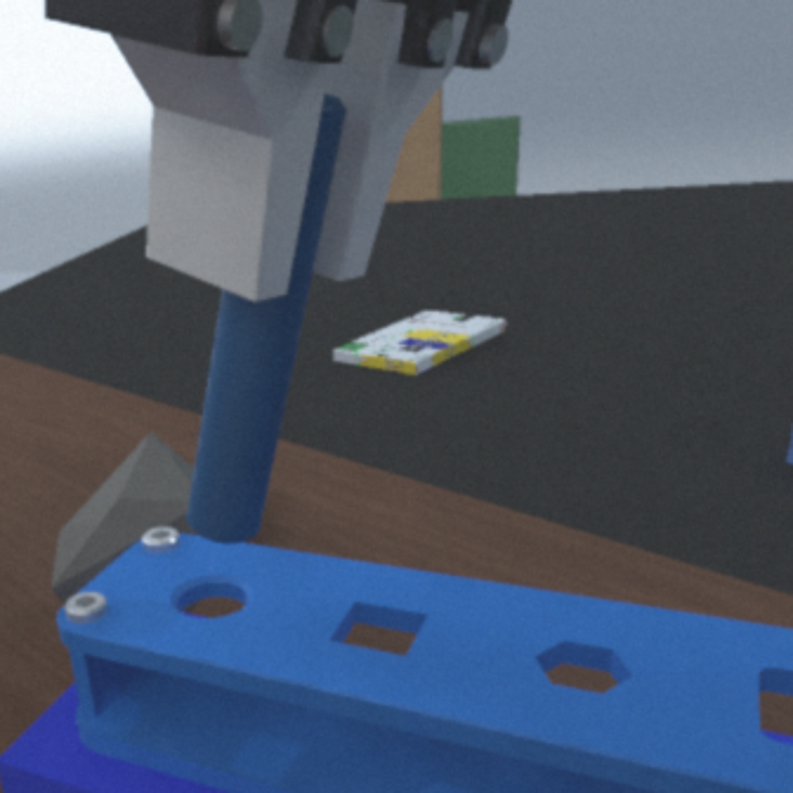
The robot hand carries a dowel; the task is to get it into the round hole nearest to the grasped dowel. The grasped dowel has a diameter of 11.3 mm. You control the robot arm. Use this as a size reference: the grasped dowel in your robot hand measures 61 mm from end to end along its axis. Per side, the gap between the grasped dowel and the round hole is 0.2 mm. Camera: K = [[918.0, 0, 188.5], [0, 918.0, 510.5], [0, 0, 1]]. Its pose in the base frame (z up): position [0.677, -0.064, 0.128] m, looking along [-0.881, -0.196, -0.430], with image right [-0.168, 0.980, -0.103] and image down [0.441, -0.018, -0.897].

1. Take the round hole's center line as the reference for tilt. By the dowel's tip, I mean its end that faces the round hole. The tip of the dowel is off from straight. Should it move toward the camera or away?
toward
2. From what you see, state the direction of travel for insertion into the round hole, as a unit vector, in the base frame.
[0.00, 0.00, -1.00]
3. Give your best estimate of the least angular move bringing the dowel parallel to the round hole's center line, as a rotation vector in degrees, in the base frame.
[14, -3, 0]
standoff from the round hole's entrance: 0.0136 m
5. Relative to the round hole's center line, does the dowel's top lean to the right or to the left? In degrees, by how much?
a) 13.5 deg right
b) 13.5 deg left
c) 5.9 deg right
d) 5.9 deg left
a
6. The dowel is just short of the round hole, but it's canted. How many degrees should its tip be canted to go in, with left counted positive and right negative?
-13.5°
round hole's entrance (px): [211, 595]
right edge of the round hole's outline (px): [247, 592]
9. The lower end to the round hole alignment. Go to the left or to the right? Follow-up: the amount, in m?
left, 0.0028 m
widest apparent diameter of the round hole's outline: 72 px
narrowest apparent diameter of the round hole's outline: 37 px
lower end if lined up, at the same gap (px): [203, 520]
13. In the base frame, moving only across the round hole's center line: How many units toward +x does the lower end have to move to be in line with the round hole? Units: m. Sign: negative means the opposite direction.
-0.0023
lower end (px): [222, 526]
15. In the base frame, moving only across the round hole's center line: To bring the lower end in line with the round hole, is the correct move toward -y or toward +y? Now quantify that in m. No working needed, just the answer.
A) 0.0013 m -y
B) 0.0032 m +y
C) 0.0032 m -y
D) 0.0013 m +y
C
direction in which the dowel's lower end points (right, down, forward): [-0.13, 0.85, 0.51]
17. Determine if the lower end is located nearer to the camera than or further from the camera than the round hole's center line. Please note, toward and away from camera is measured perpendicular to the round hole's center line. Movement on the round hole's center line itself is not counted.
nearer
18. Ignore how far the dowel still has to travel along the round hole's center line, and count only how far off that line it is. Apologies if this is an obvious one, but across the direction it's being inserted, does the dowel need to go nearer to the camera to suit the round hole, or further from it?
further
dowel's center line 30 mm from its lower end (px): [256, 342]
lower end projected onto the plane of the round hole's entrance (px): [229, 603]
